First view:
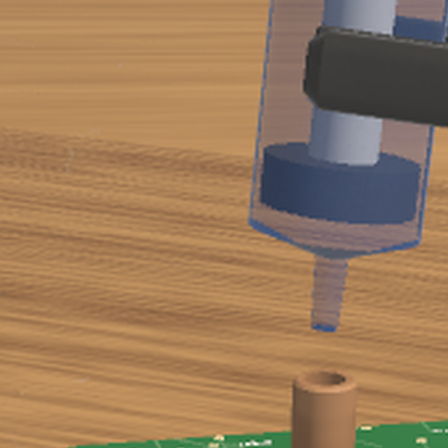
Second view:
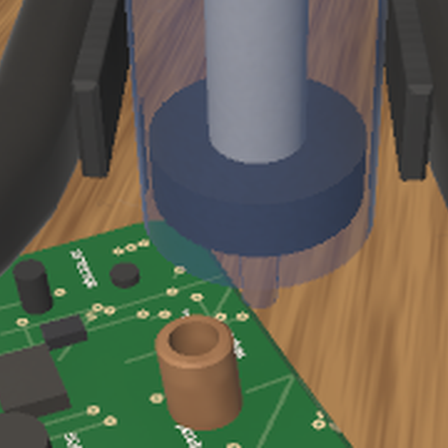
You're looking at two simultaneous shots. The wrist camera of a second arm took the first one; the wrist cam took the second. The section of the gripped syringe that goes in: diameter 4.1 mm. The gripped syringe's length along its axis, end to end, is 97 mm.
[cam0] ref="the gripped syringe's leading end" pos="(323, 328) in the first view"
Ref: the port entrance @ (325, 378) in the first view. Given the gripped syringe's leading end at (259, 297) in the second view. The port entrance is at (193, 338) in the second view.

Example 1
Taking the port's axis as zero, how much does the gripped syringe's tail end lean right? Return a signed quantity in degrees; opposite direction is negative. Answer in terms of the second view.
4
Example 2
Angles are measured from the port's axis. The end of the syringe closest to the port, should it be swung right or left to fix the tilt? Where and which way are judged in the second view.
It should be swung right.
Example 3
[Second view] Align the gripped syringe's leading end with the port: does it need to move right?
no
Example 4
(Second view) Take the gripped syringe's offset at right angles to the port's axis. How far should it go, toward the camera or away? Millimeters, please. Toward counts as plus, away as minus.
+0.6 mm
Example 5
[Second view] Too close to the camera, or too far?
Too far.
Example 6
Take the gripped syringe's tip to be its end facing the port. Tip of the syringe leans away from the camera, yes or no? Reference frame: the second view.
Yes
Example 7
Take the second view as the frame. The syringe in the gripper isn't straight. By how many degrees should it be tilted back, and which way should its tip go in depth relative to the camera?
4°, tip toward the camera
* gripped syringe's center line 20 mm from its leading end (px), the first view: (342, 165)
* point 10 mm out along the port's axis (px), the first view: (327, 297)
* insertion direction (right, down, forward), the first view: [-0.06, 0.95, 0.30]
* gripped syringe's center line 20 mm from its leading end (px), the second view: (257, 140)
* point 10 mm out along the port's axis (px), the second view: (181, 265)
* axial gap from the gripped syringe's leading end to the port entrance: 4.1 mm
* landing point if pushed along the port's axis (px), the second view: (263, 326)
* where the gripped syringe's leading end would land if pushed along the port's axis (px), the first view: (322, 360)
